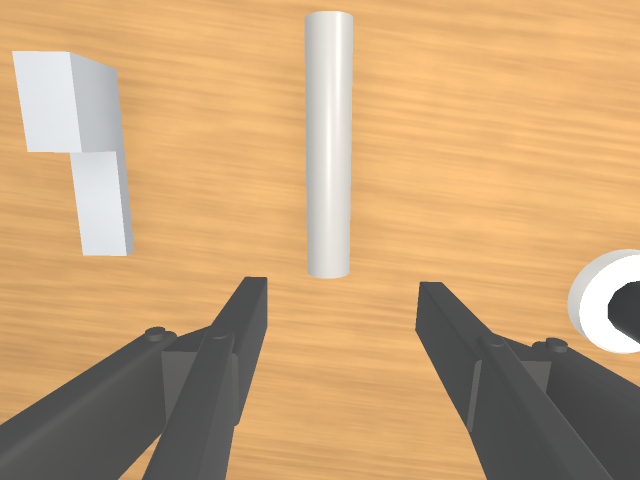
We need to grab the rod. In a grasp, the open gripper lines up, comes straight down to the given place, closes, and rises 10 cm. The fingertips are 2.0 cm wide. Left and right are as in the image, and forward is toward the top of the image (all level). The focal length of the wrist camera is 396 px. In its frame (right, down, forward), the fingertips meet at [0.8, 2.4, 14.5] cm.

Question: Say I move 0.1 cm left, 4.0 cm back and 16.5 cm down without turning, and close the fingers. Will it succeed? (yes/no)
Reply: no

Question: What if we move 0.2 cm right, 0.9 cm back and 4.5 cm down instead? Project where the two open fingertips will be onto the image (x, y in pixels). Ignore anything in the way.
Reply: [284, 283] and [398, 287]
